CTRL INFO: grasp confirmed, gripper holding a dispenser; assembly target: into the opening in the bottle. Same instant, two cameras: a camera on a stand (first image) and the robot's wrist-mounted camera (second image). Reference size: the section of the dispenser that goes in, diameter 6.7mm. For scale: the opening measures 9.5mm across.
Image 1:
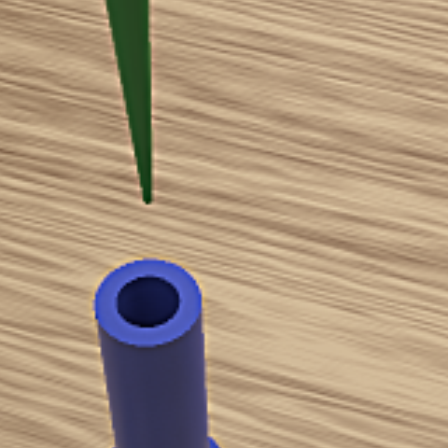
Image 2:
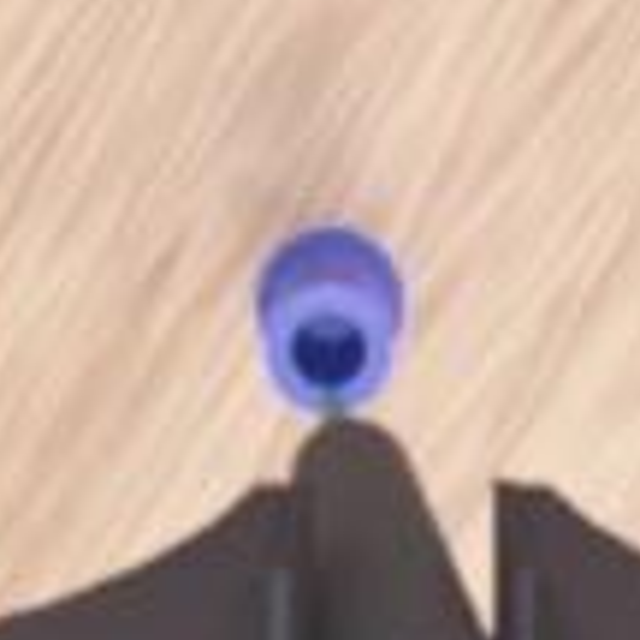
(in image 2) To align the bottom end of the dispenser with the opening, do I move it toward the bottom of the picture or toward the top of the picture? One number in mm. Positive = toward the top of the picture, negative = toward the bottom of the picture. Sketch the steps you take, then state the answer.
Tip at (328, 390), opening at (328, 350)
Gap along the axis ≈ 22.2 mm
Pushed straight in, it lands at (329, 362)
Its miss has a component of 11.8 px toward the bottom of the picture
Scale that way ≈ 8.2 px/mm
Offset = 11.8 / 8.2 = 1.4 mm
Answer: 1.4
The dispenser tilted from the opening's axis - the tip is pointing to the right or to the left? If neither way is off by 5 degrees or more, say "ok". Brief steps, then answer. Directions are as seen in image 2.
Tip at (328, 390)
50 mm back along its center line: (353, 482)
If it were straight, that would be at (325, 483)
The difference has a component of 27.3 px to the right
At about 11.87 px/mm, that's 27.3 / 11.87 = 2.3 mm
Its tail end leans asin(2.3 / 50) = 3° that way, so its tip points to the left
Answer: ok
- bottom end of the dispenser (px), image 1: (148, 200)
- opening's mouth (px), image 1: (147, 301)
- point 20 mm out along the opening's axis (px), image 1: (138, 213)
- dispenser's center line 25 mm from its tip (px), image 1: (133, 58)
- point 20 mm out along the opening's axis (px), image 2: (328, 374)
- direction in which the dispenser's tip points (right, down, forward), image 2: [-0.08, 0.00, 1.00]
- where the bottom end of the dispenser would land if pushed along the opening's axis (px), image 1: (157, 299)
